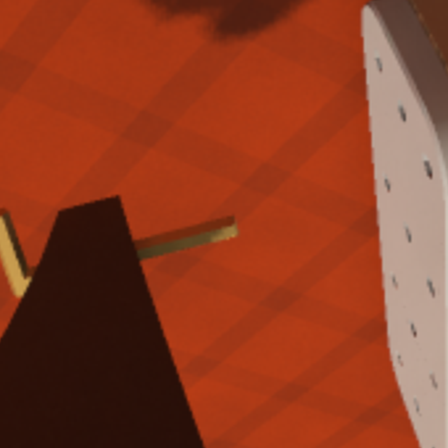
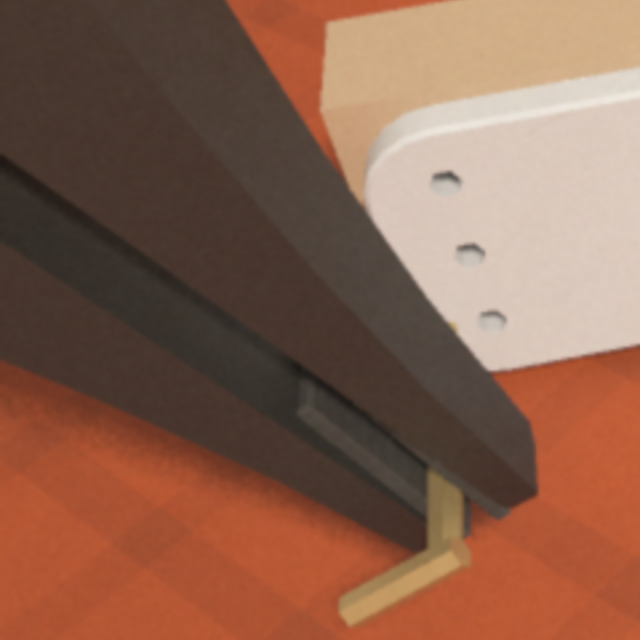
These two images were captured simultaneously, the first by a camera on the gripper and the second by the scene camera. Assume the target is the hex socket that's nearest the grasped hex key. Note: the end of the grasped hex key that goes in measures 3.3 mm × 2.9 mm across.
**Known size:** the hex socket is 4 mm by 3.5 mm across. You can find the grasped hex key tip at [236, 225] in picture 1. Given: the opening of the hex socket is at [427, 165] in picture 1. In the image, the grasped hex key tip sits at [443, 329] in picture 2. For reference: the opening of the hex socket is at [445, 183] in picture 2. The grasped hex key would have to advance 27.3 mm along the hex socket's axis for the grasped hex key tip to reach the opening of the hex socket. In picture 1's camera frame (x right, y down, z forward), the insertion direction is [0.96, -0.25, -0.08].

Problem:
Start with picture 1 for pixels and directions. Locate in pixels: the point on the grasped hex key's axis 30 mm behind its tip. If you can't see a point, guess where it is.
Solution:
[28, 278]

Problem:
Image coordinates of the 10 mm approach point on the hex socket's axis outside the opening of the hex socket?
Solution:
[355, 183]

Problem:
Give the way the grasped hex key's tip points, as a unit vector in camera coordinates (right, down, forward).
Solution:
[0.96, -0.26, -0.08]

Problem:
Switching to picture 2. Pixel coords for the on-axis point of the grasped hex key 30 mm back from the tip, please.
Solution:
[445, 549]

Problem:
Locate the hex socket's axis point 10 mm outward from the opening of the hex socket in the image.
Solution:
[446, 238]

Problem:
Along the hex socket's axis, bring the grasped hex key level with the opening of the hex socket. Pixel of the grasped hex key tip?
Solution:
[441, 170]

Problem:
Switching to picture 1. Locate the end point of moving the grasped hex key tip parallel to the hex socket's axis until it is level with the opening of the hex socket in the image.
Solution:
[432, 176]
